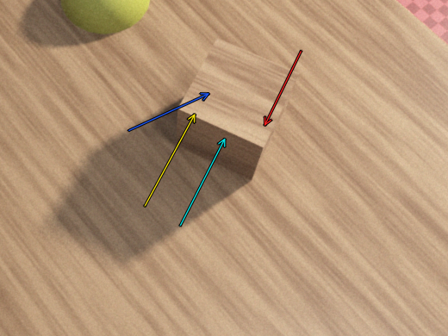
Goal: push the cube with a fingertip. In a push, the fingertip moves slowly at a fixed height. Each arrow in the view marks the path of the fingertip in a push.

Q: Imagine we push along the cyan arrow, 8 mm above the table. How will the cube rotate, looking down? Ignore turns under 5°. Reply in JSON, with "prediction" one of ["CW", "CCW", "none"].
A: {"prediction": "none"}

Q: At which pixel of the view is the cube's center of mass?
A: [234, 111]

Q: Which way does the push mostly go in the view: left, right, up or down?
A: up
